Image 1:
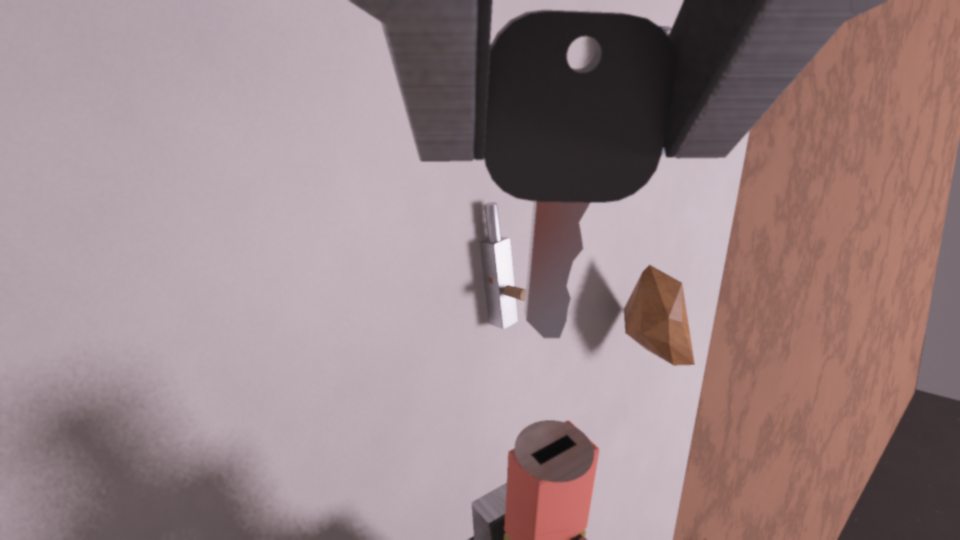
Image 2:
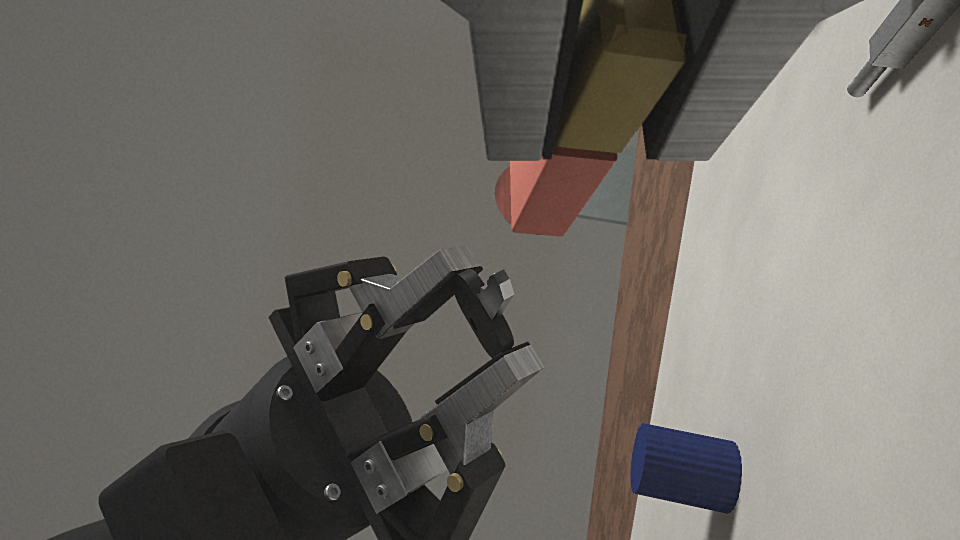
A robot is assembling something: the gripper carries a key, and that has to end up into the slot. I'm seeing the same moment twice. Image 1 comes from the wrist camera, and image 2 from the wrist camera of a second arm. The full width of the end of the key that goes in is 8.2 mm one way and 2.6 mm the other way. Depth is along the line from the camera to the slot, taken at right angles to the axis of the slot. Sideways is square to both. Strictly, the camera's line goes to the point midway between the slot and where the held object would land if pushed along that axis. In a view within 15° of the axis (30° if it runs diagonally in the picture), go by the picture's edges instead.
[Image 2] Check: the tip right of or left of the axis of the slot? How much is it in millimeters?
1.4 mm right
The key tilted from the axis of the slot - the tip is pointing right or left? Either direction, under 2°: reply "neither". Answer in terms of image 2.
neither
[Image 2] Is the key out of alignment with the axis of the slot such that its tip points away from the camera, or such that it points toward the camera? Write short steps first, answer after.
Tip at (501, 276)
30 mm back along its center line: (483, 312)
If it were straight, that would be at (477, 320)
The difference has a component of 10.3 px away from the camera
At about 3.65 px/mm, that's 10.3 / 3.65 = 2.8 mm
Its back end leans asin(2.8 / 30) = 5° that way, so its tip points toward the camera
Answer: Toward
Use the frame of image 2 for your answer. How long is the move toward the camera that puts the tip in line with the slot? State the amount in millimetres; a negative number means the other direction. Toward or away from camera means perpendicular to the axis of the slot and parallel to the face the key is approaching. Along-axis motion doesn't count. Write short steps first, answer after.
Image 2: tip at (501, 276), slot at (536, 196)
Image 1: tip at (550, 333), slot at (554, 449)
Let g be the gap along the axis, d the offset away from image 2's camera, and s the offset to the right in image 2
s ≈ 1.4 mm
In image 2 it looks 17.9 mm out along the axis: 0.56 g - 0.83 d + 0.01 s = 17.9
In image 1 it looks 16.6 mm out along the axis: 0.67 g + 0.7 d + 0.24 s = 16.6
Solving: g = 27.4 mm, d = -3.0 mm
Answer: -3.0
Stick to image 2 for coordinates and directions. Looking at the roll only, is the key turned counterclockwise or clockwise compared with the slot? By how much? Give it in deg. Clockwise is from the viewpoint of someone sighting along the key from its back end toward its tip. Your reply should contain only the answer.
31° clockwise
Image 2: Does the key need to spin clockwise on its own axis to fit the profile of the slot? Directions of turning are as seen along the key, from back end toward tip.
No
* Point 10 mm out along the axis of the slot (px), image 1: (558, 408)
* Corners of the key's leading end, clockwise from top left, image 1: (541, 328), (557, 329), (560, 338), (543, 338)
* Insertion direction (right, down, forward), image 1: [0.00, 0.85, 0.52]
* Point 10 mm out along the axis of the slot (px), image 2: (521, 224)
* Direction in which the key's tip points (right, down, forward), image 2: [0.12, -0.31, -0.94]
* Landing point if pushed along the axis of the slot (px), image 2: (536, 214)
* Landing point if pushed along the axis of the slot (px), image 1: (539, 458)
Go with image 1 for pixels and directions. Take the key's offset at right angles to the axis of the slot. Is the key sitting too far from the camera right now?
No
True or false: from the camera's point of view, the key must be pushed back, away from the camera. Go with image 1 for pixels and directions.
True
